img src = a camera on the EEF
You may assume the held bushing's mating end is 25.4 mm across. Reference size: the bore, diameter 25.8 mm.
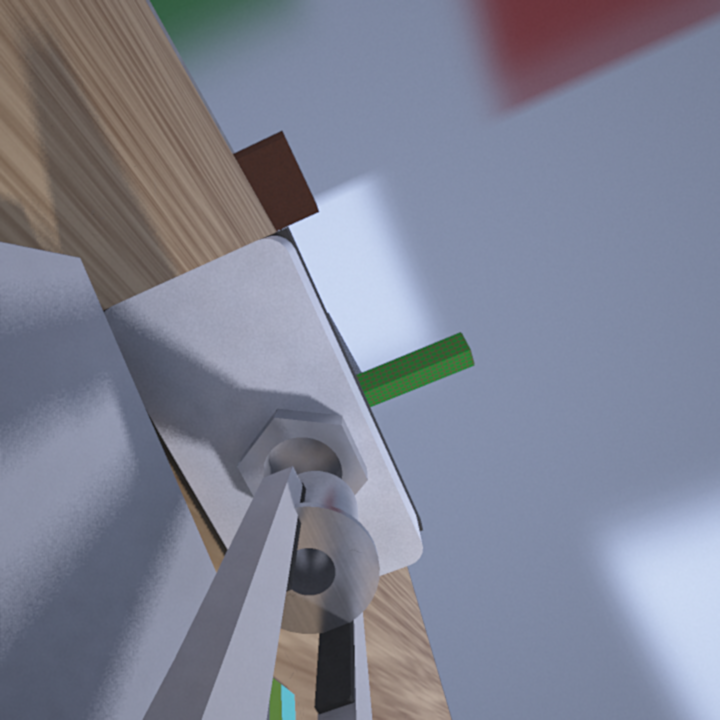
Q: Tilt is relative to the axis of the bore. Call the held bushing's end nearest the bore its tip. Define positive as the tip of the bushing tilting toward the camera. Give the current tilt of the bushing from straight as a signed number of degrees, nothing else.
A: -5.2
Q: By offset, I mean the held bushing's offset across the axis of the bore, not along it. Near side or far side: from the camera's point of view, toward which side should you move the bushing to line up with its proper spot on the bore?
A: Near side
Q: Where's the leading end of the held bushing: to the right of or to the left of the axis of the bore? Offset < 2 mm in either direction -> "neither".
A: right
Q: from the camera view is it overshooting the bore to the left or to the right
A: to the right
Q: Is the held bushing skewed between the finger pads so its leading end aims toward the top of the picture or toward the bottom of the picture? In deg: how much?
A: down, 4.4°
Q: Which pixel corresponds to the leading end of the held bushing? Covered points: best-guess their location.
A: (315, 510)
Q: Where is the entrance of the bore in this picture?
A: (302, 473)
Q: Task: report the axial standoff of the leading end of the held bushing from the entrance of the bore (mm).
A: 15.1 mm
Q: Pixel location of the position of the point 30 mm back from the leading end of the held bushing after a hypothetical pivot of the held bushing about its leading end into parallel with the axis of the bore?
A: (307, 580)
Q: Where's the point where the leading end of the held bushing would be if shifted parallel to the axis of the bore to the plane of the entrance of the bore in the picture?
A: (318, 484)
